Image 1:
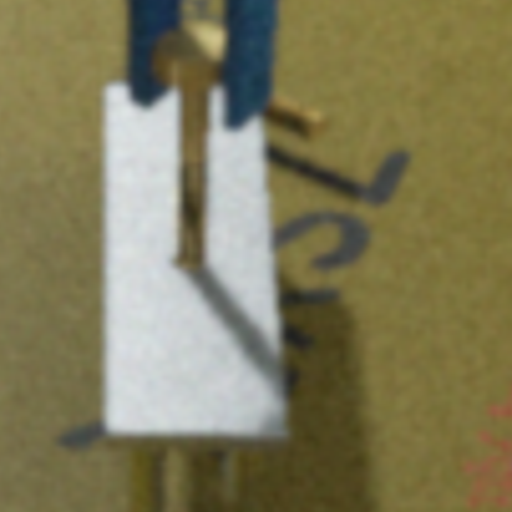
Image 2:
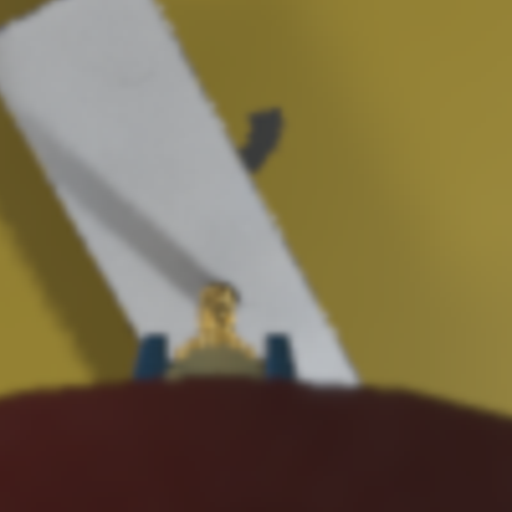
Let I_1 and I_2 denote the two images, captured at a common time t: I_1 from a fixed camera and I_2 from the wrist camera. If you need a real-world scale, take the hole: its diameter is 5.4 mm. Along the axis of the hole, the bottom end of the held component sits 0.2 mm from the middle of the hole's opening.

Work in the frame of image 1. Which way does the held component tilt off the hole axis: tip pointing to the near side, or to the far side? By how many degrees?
0°
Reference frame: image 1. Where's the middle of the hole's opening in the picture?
x=186, y=262
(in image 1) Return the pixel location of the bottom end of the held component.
x=190, y=261
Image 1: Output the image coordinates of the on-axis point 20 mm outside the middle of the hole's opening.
x=189, y=137
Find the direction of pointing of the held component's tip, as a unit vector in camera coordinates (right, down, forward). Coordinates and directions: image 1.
[-0.02, 0.86, 0.51]
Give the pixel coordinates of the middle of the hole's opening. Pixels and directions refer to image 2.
x=220, y=299
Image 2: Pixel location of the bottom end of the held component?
x=216, y=301
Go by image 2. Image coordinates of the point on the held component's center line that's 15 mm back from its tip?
x=216, y=337
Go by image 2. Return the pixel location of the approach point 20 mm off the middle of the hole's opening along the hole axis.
x=220, y=348
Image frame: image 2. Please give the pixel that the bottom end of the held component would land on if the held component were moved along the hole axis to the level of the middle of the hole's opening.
x=216, y=300
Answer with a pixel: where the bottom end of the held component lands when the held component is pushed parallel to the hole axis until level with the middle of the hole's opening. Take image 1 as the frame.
x=190, y=262
